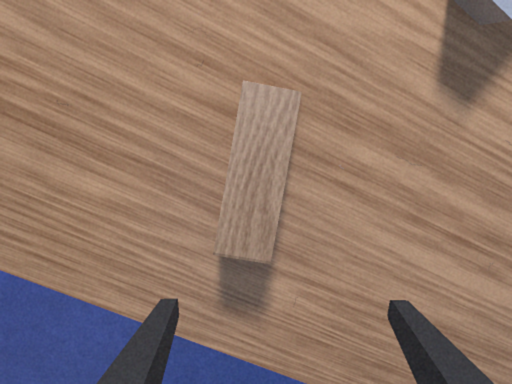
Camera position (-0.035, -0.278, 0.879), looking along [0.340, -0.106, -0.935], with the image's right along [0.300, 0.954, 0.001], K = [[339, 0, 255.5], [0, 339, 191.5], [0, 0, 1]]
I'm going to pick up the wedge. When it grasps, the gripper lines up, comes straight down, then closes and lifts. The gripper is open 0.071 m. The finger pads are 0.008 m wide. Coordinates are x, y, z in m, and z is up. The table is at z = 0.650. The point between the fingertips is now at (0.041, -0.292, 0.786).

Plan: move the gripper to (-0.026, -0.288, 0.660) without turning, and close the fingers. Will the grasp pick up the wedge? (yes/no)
no

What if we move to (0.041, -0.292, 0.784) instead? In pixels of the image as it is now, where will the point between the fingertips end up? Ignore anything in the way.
(283, 302)

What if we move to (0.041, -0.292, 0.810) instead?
(290, 368)
